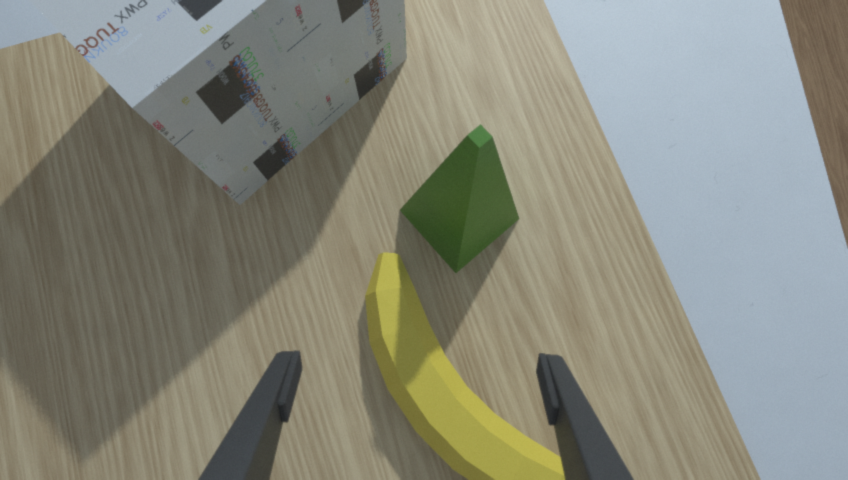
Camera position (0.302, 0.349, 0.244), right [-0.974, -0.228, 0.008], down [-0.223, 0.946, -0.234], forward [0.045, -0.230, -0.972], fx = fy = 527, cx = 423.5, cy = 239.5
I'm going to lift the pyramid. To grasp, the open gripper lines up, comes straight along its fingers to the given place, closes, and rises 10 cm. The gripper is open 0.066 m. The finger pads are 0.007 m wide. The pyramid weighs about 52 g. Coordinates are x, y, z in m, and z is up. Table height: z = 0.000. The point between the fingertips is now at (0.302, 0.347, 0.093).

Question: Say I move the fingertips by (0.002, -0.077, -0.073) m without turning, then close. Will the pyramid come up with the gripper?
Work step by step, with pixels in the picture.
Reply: Open fingertips: (380, 190) and (527, 192)
Their height above the table: 0.019 m
Way in: clear.
The fingers overlap it by 0.033 m from their tips.
Width at the pads: 0.046 m
Once gripped, the pads press on it about 20° from head-on.
Weight: about 52 g
Center of mass: (463, 197)
The pads can hold that.
Answer: Yes
